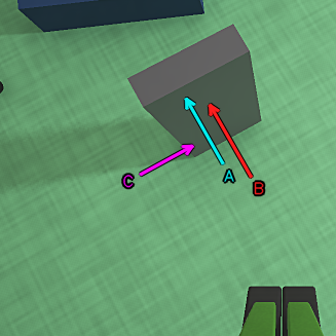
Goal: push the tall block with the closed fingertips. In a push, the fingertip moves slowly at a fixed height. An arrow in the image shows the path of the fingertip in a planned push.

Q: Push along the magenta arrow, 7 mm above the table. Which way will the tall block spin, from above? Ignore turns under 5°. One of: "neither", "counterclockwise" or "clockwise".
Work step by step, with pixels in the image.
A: The push goes from (140, 174) to (192, 146).
In the image, it goes mostly right.
The center of mass is at (210, 104). Projected to the push's height, it's at (221, 127).
The push's line passes through the center of mass.
Pushing right, through the center of mass, slides it with almost no turn.
Answer: neither
